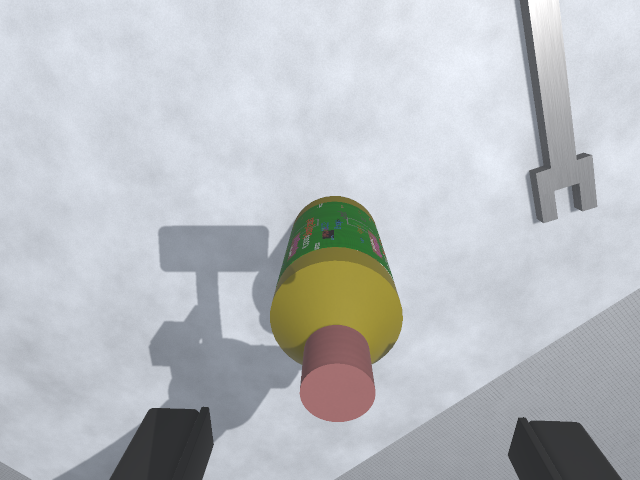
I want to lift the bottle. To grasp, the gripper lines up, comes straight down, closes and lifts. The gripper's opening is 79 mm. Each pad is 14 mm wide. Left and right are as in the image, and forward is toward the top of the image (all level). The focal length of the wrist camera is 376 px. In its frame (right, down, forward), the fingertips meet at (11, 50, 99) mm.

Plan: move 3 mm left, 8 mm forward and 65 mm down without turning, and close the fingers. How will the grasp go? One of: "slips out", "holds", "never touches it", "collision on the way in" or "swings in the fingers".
never touches it

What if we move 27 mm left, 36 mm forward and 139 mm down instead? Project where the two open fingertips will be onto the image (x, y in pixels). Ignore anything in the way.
(230, 176) and (368, 179)

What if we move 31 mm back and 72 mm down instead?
(263, 348) and (431, 353)
